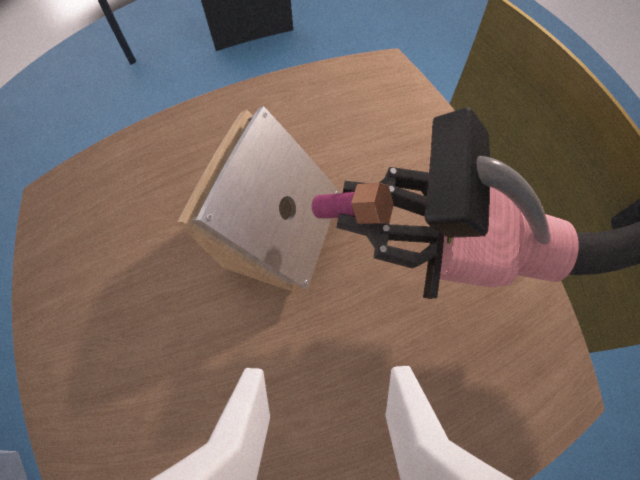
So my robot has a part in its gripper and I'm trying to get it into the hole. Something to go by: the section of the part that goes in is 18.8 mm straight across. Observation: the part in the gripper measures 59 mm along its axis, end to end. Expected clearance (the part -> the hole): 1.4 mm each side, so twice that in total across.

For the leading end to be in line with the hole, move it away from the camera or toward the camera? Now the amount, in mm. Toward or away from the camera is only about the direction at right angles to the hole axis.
Away, 1.0 mm
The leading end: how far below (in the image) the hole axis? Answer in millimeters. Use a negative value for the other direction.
0.3
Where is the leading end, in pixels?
(317, 206)
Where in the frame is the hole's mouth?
(287, 208)
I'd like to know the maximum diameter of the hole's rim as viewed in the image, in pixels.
25 px
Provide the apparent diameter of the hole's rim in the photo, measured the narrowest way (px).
17 px
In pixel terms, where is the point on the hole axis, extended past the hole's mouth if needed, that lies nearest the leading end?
(318, 206)
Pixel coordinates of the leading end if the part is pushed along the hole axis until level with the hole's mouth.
(287, 208)
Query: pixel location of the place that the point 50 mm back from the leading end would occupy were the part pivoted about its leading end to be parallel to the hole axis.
(372, 204)
